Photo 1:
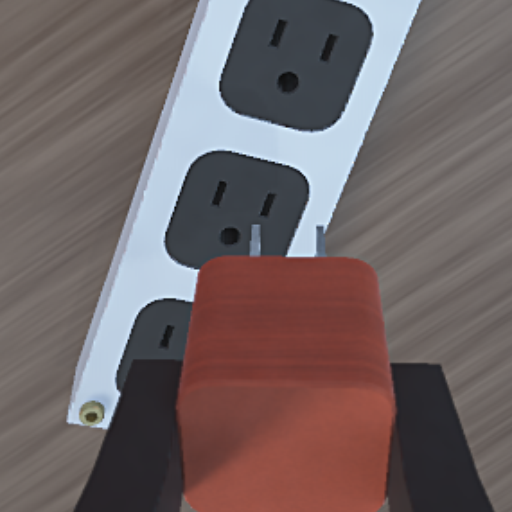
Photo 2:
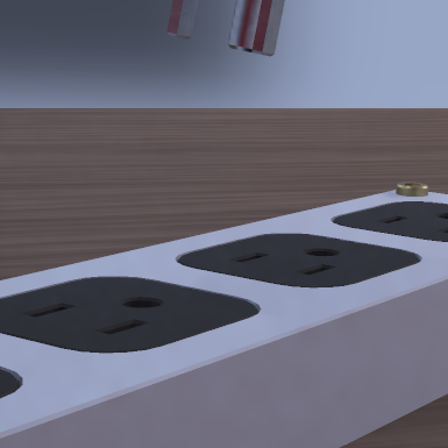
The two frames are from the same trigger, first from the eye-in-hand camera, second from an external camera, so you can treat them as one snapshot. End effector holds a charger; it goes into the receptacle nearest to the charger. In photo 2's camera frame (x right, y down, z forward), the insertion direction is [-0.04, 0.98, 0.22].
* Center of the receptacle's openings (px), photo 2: [300, 258]
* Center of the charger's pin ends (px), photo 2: [231, 48]
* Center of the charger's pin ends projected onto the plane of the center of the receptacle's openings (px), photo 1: [269, 170]
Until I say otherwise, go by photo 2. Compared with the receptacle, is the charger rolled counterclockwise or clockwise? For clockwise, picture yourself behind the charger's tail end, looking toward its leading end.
Counterclockwise
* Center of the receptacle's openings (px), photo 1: [237, 217]
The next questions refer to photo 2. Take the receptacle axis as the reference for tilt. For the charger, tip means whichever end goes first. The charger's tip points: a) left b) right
a
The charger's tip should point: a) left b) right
b
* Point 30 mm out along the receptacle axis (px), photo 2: [307, 67]
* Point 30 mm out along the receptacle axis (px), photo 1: [247, 300]
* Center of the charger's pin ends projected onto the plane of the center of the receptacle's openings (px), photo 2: [226, 269]
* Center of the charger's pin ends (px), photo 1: [287, 256]
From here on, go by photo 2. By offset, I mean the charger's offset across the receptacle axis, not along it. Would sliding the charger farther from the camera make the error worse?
No
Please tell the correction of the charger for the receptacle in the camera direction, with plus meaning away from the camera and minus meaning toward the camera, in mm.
+10 mm
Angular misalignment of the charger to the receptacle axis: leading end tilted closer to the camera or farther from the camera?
Closer
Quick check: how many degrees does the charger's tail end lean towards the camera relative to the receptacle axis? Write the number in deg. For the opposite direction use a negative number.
-4
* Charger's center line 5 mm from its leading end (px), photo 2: [237, 14]
